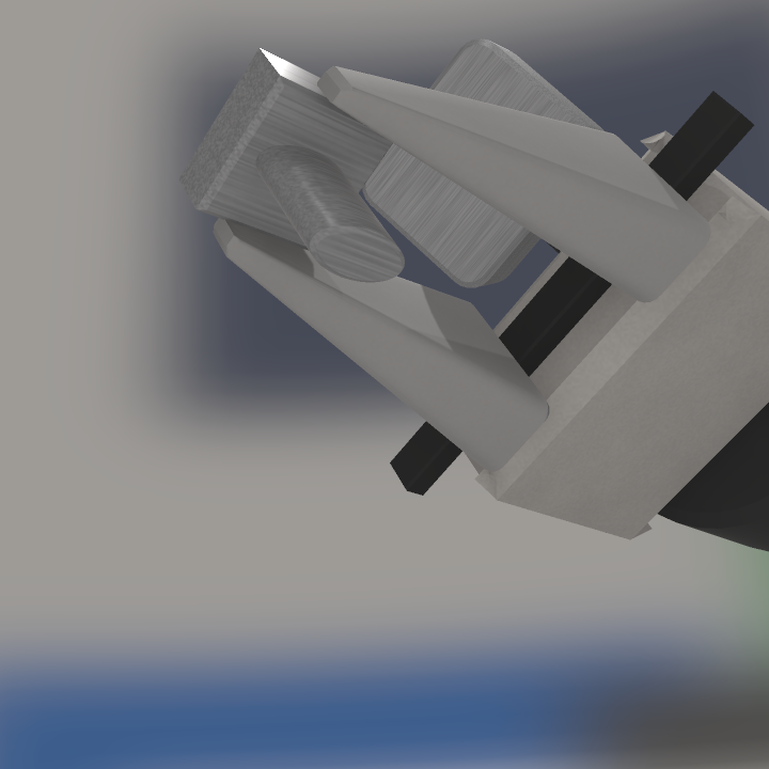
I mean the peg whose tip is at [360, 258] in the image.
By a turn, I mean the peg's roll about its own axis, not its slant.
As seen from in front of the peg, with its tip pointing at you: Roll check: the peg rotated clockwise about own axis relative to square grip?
No
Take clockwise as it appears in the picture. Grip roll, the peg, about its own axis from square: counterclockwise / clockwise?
Counterclockwise
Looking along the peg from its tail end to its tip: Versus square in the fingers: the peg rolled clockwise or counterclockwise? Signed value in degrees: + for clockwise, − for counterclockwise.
4
